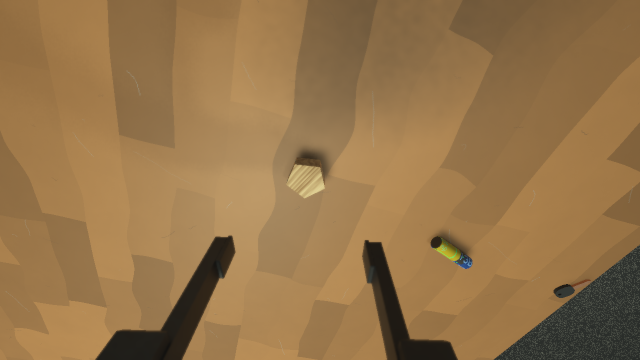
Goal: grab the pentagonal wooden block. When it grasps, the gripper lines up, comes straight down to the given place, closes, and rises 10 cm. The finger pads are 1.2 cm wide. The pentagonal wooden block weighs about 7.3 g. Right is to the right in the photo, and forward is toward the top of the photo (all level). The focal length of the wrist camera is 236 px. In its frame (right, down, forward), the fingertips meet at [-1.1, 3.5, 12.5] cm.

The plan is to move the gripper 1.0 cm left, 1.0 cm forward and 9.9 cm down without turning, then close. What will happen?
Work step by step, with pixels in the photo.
Open fingertips: [258, 154] and [336, 157]
Their height above the table: 0.5 cm
Way in: clear.
The fingers overlap it by 1.1 cm from their tips.
They only catch its edge, so the first finger pushes it aside.
Answer: A finger catches its edge, and pushes it aside.

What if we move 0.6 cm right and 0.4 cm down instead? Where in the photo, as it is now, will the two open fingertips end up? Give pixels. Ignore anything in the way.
[248, 238] and [374, 243]

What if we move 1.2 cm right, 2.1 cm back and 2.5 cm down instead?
[269, 240] and [372, 244]
